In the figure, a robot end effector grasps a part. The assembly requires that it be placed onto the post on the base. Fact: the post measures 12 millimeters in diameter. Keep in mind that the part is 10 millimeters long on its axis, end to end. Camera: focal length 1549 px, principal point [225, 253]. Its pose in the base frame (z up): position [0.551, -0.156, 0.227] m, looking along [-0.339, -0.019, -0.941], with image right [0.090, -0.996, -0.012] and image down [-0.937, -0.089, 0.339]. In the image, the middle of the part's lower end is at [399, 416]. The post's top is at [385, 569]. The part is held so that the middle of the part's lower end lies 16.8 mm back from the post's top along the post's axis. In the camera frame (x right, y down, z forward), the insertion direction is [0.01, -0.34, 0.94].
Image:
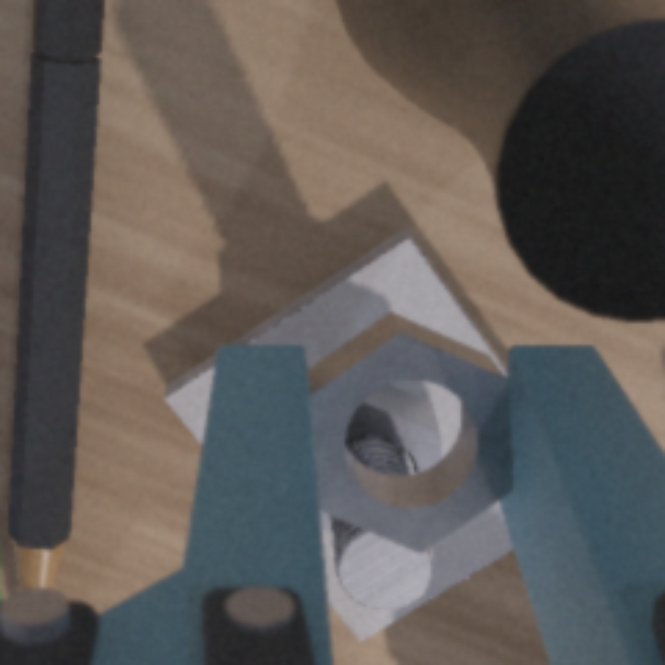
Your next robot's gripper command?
Tilt the part's back end 3 degrees left and 10 degrees away from the camera, pivoting on its leading end. Move the part 5 mm left and 28 mm away from the camera. Then push it straight on.
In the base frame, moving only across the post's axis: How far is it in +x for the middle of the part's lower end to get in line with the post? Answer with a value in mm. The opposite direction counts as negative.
-28
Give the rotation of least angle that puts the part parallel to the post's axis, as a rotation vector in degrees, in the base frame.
[0, -10, 0]
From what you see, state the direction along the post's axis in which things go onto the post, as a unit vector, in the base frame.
[0.00, 0.00, -1.00]
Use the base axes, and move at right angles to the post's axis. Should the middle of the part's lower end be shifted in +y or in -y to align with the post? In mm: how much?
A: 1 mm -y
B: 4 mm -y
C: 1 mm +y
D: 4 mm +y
B
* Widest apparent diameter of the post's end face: 97 px
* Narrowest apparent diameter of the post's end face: 83 px
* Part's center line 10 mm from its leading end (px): [410, 443]
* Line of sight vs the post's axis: 32 degrees
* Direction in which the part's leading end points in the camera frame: [0.00, -0.16, 0.99]
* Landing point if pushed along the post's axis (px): [385, 350]
